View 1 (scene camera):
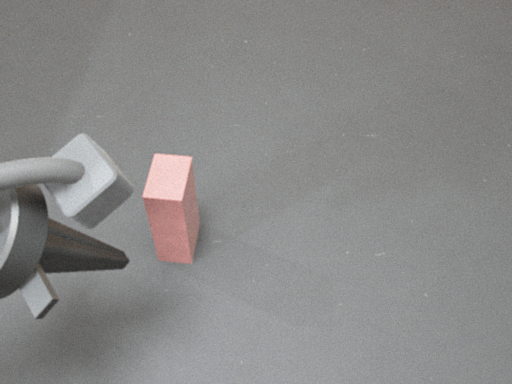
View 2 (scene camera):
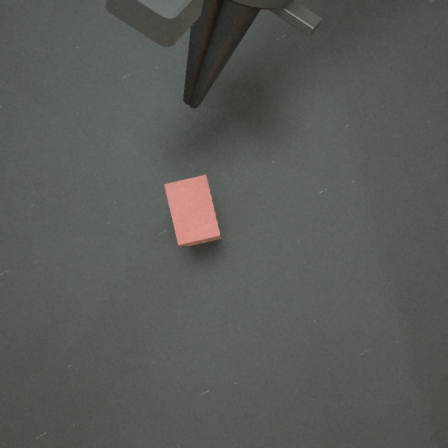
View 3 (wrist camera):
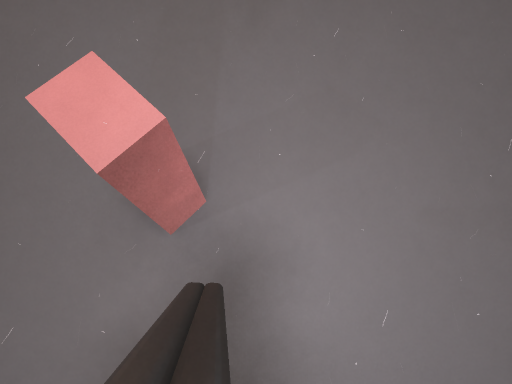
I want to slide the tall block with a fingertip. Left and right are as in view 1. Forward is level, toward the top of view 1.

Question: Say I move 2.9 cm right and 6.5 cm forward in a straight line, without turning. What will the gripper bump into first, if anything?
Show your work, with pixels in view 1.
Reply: Path of the gripper's tip: [123, 260] to [168, 195]
Height above the table: 10.4 cm to 10.4 cm
After 5.8 cm, a finger hits the tall block at [158, 198].
Answer: The tall block
